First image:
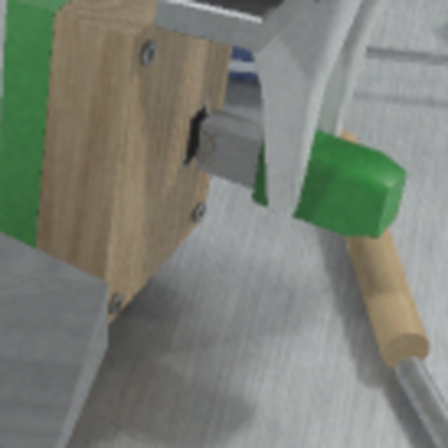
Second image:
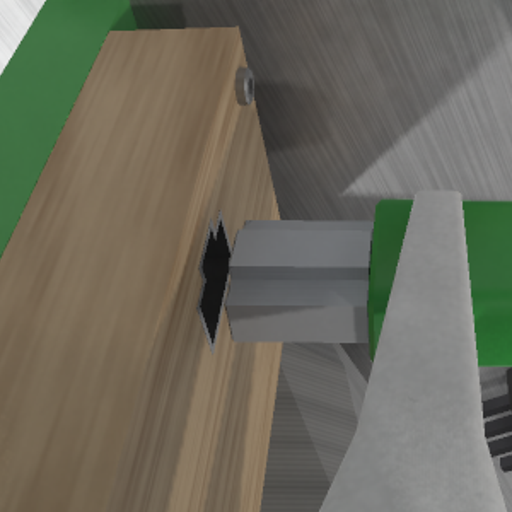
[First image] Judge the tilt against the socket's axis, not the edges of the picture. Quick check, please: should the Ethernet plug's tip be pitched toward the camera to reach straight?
Yes
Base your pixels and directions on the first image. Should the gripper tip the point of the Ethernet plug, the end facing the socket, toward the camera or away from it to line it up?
Toward the camera
